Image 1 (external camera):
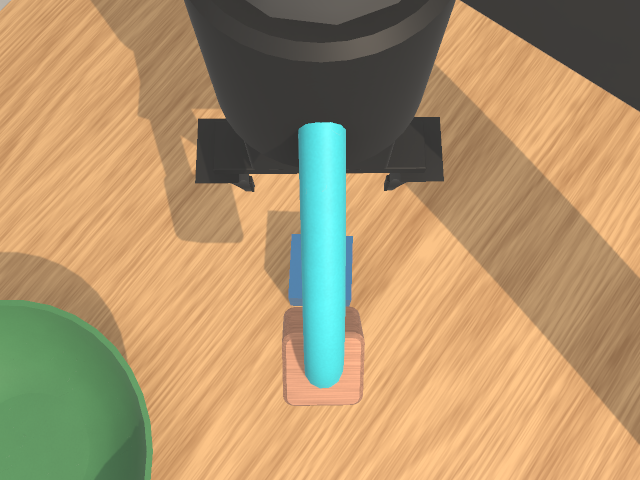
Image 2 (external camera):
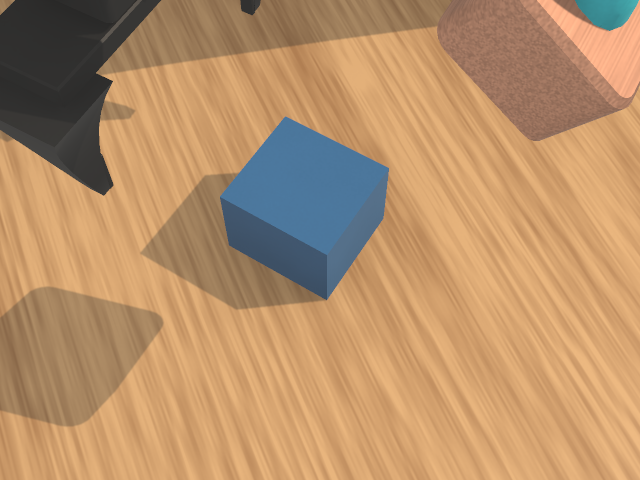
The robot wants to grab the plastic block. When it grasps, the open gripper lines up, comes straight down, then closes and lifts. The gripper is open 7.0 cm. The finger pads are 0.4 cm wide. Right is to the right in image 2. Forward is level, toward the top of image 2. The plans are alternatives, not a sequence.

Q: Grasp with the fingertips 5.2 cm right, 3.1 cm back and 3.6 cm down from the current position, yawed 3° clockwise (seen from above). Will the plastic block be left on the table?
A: Yes

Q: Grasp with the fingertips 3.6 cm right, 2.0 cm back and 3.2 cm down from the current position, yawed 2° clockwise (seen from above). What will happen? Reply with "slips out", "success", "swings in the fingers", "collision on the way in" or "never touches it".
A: success

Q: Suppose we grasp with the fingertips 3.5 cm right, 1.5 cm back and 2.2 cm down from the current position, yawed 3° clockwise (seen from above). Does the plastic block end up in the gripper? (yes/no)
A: yes

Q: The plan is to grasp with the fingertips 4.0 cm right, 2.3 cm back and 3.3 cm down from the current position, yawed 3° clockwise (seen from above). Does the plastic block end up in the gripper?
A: Yes

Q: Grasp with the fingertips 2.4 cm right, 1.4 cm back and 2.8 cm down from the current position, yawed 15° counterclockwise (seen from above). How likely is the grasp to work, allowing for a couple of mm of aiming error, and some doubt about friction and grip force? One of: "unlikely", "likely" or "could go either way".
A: could go either way

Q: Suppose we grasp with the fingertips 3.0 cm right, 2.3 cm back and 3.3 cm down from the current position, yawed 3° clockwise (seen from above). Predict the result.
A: It's held firmly, and lifts cleanly.

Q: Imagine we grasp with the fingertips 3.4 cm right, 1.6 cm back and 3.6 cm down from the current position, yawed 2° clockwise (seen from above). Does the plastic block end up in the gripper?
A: Yes

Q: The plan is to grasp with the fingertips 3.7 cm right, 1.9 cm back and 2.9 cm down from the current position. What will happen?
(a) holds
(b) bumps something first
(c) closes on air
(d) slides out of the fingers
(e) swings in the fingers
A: a
